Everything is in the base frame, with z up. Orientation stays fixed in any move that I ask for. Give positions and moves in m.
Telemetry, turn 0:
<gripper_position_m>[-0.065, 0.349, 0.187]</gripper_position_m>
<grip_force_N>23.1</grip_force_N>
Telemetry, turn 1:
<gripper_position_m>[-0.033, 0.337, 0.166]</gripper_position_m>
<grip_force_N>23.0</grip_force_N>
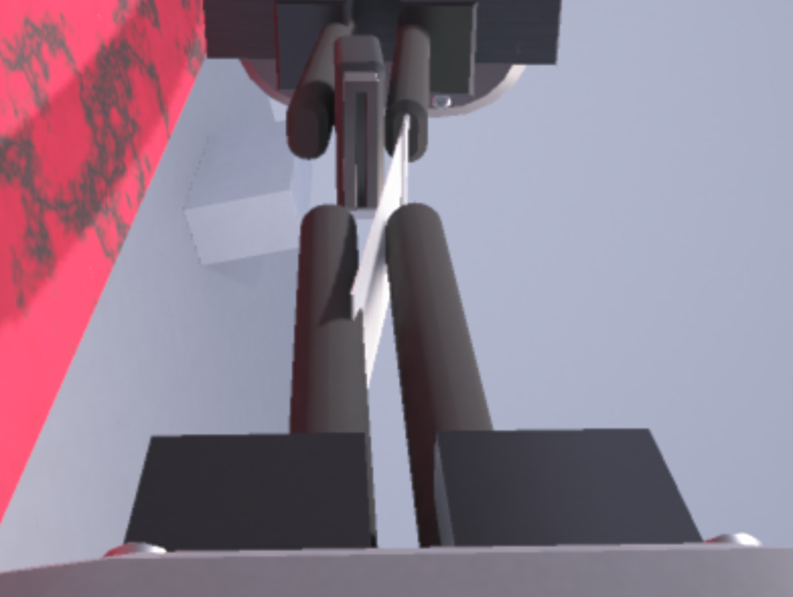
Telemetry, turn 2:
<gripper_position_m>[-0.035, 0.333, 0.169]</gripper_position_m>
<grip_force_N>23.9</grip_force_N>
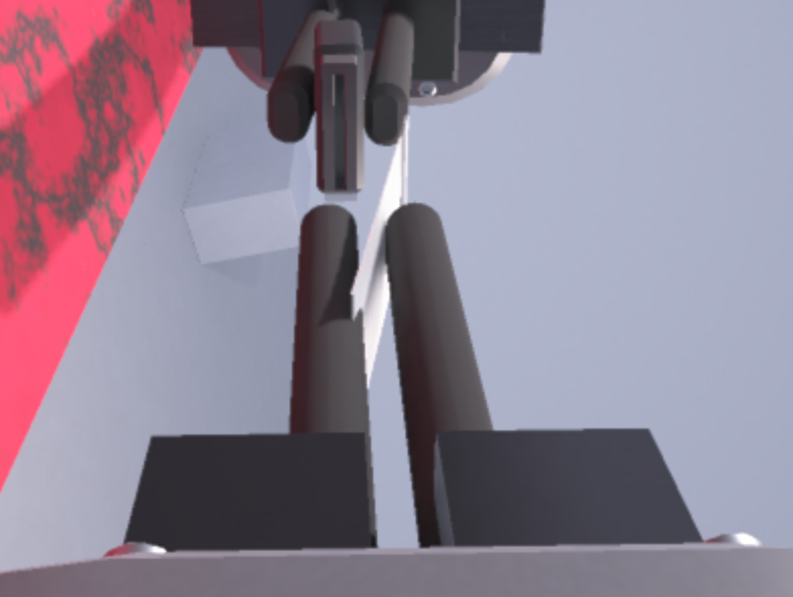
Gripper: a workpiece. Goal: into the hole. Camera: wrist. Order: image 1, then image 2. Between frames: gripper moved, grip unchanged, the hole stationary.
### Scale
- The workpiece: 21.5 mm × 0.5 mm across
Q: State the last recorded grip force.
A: 23.9 N

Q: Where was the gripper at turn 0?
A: [-0.065, 0.349, 0.187]

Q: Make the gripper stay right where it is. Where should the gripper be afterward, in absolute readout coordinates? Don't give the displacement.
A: [-0.035, 0.333, 0.169]
